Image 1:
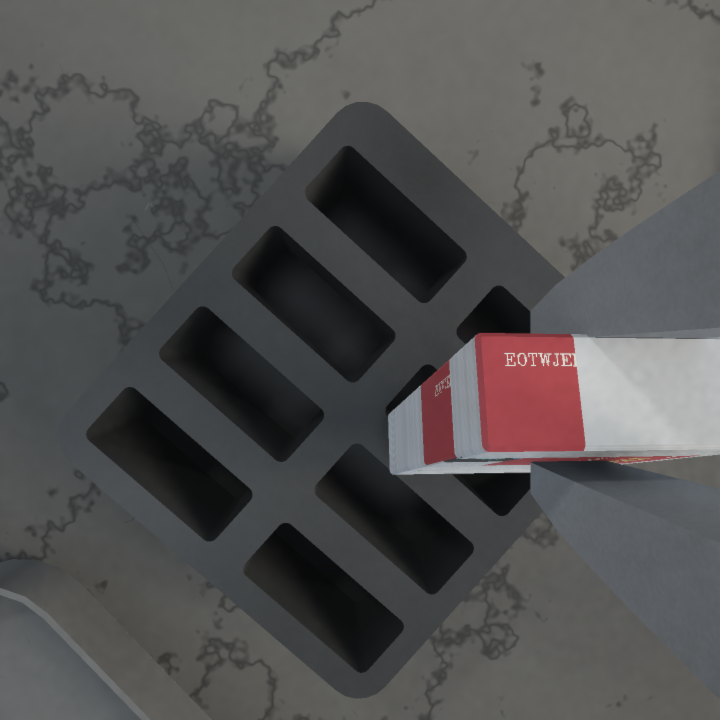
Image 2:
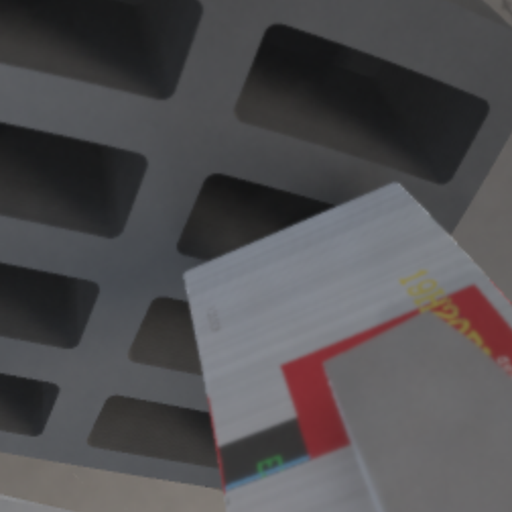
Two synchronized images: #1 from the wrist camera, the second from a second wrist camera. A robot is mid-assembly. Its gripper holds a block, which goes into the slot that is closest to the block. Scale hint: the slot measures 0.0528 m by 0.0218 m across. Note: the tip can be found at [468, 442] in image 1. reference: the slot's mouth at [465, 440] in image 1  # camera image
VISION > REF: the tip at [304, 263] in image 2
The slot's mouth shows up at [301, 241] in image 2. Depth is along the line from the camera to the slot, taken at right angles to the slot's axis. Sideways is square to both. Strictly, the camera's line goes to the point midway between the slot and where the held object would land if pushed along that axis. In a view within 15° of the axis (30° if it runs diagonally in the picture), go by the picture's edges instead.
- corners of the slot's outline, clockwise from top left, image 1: [427, 360], [547, 469], [502, 519], [381, 411]
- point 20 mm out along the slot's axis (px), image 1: [480, 452]
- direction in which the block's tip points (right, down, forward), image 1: [-0.11, 0.24, 0.96]
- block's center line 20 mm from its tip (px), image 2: [327, 306]
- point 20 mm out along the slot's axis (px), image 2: [323, 303]
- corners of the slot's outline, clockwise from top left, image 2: [208, 170], [421, 231], [376, 302], [172, 252]
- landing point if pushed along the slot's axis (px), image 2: [296, 239]
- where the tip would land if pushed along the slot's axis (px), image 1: [462, 438]
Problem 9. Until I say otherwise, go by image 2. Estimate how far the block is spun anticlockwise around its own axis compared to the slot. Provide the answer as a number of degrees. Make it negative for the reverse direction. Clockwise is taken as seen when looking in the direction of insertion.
42
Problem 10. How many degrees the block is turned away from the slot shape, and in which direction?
42° counterclockwise
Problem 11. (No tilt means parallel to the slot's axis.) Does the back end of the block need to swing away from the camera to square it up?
Yes
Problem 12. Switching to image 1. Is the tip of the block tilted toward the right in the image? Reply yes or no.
no
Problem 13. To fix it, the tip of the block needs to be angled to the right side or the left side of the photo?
It needs to be angled to the right side.
